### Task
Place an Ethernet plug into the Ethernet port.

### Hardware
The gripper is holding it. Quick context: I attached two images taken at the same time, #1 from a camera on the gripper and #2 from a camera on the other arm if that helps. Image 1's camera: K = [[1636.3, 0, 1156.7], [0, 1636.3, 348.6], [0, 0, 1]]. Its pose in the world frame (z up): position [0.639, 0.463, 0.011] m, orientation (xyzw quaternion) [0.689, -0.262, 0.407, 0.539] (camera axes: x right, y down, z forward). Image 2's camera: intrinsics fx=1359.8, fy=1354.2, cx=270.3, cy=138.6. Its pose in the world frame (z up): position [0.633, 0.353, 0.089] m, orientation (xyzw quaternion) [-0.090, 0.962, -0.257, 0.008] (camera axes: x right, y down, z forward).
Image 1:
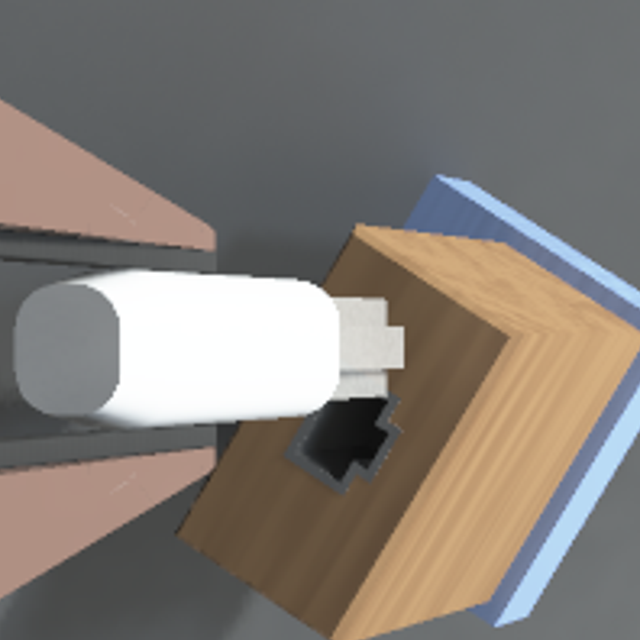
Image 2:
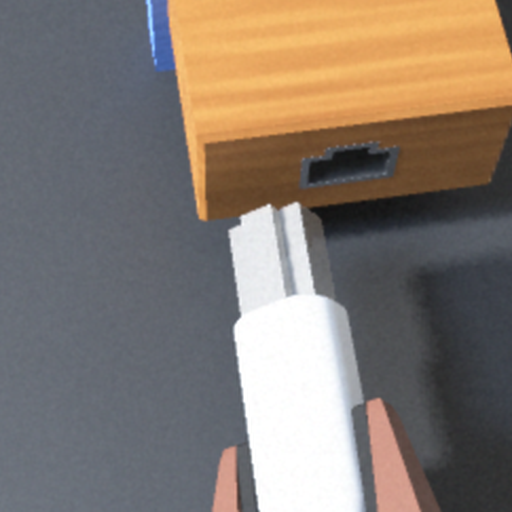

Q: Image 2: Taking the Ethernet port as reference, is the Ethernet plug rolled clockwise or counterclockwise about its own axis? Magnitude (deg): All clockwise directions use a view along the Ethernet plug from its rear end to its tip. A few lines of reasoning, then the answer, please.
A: Across its tip, its midline runs from (240, 236) to (309, 208)
Matched to the Ethernet port, that would run from (234, 227) to (314, 218)
So it's rolled about 32° counterclockwise
Final answer: Counterclockwise, 32°
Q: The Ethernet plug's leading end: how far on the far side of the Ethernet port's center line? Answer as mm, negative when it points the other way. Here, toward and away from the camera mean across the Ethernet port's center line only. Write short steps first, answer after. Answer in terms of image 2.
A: Image 2: tip at (274, 223), Ethernet port at (348, 167)
Image 1: tip at (360, 347), Ethernet port at (341, 427)
Let g be the gap along the axis, d the offset away from image 2's camera, and s the offset to the right in image 2
s ≈ -12.1 mm
In image 2 it looks 5.5 mm out along the axis: 0.89 g + 0.46 d + 0.02 s = 5.5
In image 1 it looks -9.4 mm across the axis (down is positive): -0.47 d + 0.88 s = -9.4
Solving: g = 7.8 mm, d = -2.7 mm
Final answer: -2.7
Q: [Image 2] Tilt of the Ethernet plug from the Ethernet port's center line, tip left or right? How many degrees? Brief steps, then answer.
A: Tip at (274, 223)
30 mm back along its center line: (307, 420)
If it were straight, that would be at (311, 422)
The difference has a component of 3.6 px left
At about 7.54 px/mm, that's 3.6 / 7.54 = 0.5 mm
Its rear end leans asin(0.5 / 30) = 1° that way, so its tip points right
Final answer: Right, 1°
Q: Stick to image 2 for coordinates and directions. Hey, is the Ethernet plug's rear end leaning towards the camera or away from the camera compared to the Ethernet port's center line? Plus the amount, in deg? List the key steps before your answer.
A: Tip at (274, 223)
30 mm back along its center line: (307, 420)
If it were straight, that would be at (311, 422)
The difference has a component of 2.9 px towards the camera
At about 2.28 px/mm, that's 2.9 / 2.28 = 1.3 mm
Its rear end leans asin(1.3 / 30) = 2° that way, so its tip points away from the camera
Final answer: Towards, 2°
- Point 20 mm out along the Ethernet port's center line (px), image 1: (236, 436)
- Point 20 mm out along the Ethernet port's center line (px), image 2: (375, 290)
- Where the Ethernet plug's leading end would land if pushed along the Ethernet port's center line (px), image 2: (266, 175)
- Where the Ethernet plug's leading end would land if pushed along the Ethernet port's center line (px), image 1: (397, 347)
